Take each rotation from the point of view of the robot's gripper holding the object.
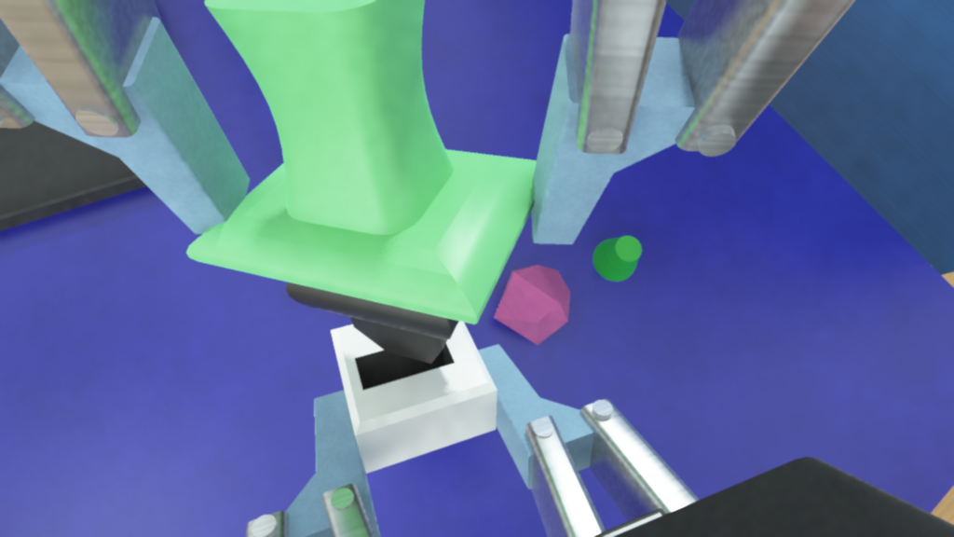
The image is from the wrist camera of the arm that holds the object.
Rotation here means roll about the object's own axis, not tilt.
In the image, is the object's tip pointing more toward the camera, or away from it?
away
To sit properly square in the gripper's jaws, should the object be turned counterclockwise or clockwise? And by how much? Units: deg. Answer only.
counterclockwise, 21°
